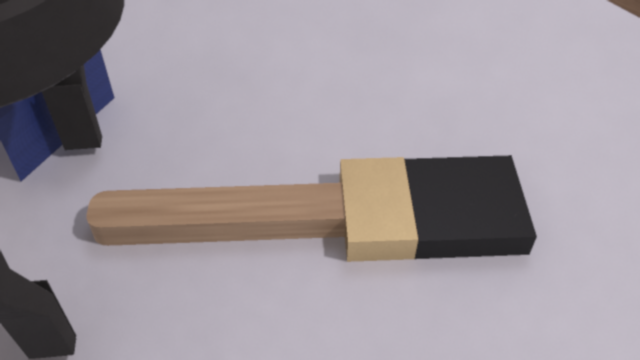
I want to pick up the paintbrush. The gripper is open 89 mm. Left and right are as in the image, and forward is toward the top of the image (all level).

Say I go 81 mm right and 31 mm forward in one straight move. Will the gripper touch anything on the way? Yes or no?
No
